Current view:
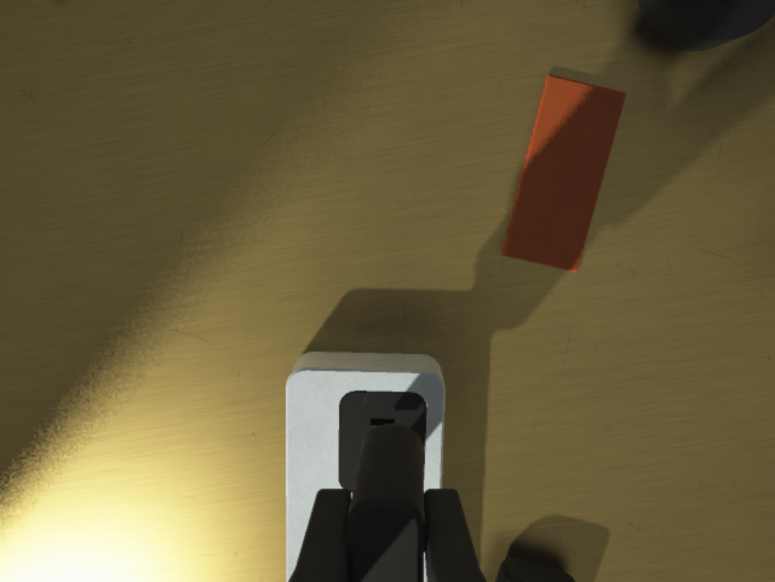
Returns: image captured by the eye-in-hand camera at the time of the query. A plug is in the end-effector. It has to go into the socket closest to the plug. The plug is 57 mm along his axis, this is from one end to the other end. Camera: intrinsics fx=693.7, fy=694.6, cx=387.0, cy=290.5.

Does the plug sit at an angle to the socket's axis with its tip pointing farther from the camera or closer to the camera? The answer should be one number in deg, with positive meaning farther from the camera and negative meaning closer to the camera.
-1
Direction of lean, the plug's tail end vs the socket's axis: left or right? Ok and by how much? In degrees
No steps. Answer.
2 degrees left
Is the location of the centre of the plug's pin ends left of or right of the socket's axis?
Right
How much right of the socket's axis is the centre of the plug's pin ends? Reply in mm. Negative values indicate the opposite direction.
3.5
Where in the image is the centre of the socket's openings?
(382, 443)
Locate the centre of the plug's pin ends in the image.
(394, 447)
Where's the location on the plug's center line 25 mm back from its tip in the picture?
(391, 487)
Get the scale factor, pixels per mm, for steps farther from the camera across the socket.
3.3
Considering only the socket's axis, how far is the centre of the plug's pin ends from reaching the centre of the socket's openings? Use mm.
3.4 mm
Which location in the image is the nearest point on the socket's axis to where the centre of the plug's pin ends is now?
(381, 447)
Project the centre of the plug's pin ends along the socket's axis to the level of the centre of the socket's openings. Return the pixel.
(394, 442)
